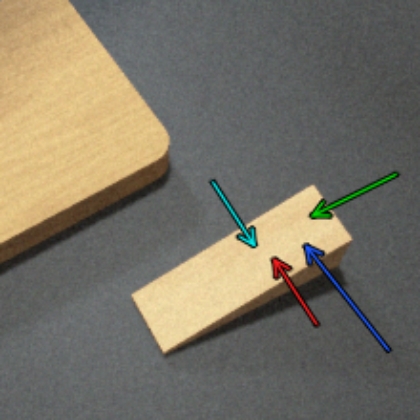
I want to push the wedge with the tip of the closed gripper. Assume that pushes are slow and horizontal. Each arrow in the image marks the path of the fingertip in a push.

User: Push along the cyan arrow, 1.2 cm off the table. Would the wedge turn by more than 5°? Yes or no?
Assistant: No
